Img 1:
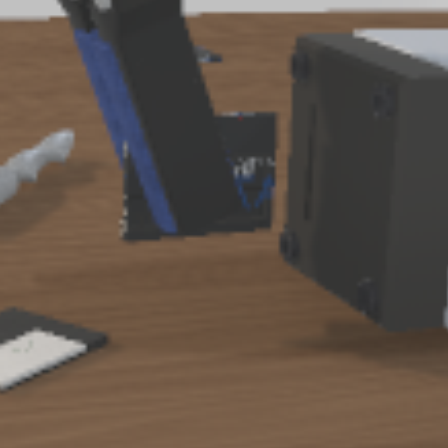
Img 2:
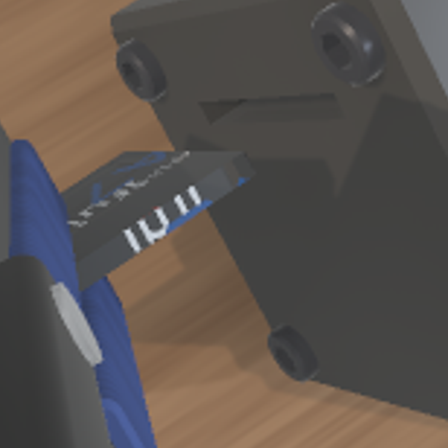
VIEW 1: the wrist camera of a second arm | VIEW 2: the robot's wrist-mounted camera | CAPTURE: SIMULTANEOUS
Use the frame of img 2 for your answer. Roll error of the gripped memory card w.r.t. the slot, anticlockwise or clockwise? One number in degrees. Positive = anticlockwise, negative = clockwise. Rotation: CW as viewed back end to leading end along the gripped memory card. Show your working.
Across its leading end, its midline runs from [180, 150] to [191, 171]
Matched to the slot, that would run from [180, 150] to [191, 171]
So it's rolled about 0°
Answer: 0

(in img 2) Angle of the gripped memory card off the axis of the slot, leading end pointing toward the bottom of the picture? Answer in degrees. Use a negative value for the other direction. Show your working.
Leading end at [186, 160]
10 mm back along its center line: [93, 221]
If it were straight, that would be at [93, 221]
The difference has a component of 0.0 px toward the top of the picture
At about 11.76 px/mm, that's 0.0 / 11.76 = 0.0 mm
Its back end leans asin(0.0 / 10) = 0° that way
Answer: 0

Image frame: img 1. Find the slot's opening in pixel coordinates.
[310, 163]

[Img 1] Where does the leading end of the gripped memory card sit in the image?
[273, 170]

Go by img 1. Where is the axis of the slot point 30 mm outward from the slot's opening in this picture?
[174, 172]

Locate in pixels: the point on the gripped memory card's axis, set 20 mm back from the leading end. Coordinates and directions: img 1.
[181, 177]

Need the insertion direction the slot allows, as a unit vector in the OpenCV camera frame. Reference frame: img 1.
[0.93, -0.10, 0.36]

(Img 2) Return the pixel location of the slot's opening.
[266, 110]

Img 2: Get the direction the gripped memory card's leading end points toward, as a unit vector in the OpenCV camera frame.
[0.81, -0.54, 0.23]

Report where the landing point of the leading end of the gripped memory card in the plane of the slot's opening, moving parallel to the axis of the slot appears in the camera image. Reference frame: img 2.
[260, 111]

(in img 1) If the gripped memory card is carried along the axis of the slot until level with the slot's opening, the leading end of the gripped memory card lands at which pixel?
[310, 168]
